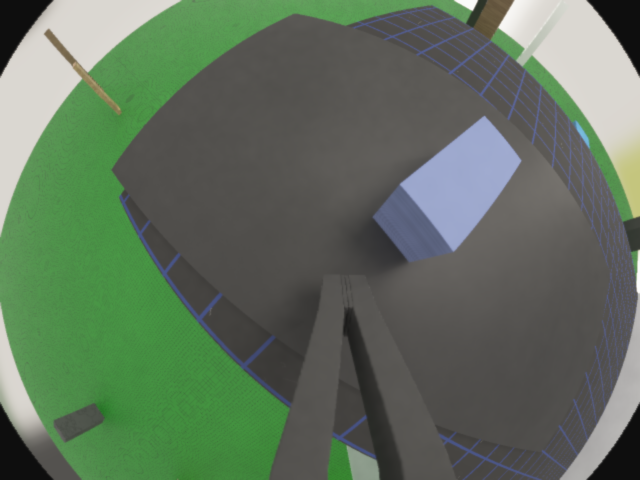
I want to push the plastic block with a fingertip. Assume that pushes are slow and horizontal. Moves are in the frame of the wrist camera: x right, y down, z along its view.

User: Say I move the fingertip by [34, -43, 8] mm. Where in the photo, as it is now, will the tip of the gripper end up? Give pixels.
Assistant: [403, 205]

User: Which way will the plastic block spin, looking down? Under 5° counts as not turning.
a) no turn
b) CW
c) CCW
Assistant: b

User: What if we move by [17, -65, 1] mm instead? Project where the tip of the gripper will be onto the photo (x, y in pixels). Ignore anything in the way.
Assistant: [374, 161]

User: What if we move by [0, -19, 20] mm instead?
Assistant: [339, 249]

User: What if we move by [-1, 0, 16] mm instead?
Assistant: [338, 284]
